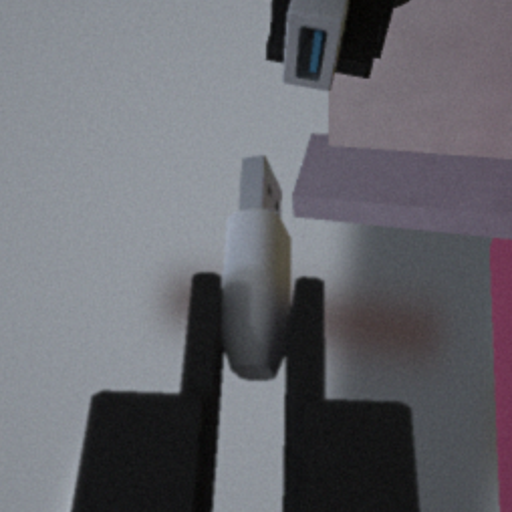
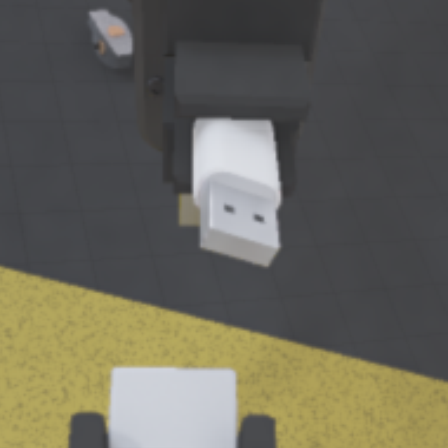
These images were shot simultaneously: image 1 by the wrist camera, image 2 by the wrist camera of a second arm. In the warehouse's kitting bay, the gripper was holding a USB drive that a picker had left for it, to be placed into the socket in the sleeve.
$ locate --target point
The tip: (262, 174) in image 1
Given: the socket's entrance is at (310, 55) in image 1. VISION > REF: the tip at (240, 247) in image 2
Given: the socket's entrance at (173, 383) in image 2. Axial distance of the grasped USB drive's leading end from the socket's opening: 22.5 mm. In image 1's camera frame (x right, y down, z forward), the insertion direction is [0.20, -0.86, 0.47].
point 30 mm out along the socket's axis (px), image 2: (176, 227)
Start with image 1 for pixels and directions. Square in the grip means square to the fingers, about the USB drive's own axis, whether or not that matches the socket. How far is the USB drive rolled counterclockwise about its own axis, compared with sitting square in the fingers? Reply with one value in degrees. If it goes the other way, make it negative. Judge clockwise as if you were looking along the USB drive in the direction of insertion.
+18
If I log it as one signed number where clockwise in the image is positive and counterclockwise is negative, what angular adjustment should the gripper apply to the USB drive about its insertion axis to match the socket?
18°
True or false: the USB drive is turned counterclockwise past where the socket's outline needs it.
True
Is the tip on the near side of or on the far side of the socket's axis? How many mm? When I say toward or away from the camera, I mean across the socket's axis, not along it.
far side, 10.6 mm
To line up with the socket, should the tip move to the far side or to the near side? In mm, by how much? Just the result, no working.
near side, 10.6 mm
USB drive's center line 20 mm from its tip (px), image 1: (258, 268)
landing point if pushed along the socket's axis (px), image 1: (285, 89)
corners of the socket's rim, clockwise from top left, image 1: (299, 25), (327, 30), (319, 81), (294, 77)
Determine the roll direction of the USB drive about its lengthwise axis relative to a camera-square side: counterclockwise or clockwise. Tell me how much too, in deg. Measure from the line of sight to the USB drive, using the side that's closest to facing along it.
counterclockwise, 18 deg
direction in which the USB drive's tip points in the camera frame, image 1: [0.03, -0.89, 0.46]
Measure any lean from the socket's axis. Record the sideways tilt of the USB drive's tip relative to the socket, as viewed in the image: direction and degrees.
Left, 10°
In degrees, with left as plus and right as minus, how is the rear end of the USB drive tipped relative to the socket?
-10°
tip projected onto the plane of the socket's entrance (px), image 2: (244, 371)
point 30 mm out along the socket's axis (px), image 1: (280, 179)
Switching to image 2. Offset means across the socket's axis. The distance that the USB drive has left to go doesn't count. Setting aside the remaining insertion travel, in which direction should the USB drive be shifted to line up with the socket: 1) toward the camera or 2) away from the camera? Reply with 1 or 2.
2
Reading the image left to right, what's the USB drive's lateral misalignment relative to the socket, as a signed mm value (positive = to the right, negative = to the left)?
+10.4 mm
